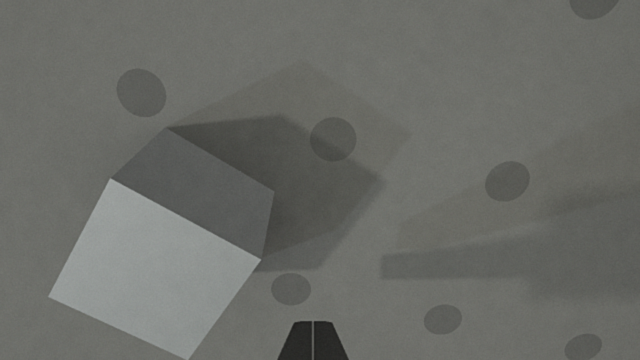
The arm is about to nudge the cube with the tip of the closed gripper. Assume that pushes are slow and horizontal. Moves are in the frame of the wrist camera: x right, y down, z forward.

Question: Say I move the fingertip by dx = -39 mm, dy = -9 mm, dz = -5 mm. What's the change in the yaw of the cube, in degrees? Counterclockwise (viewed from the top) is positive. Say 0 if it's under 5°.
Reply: -34
